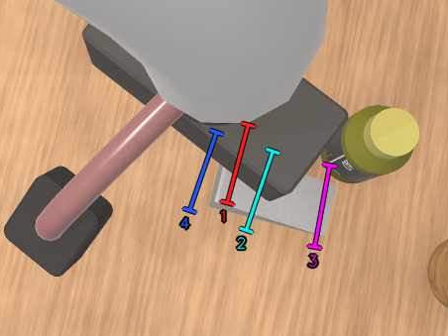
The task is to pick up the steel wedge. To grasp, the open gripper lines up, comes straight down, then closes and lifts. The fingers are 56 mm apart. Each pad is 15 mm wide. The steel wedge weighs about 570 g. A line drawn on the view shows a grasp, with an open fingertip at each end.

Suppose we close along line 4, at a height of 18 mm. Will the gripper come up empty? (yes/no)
yes
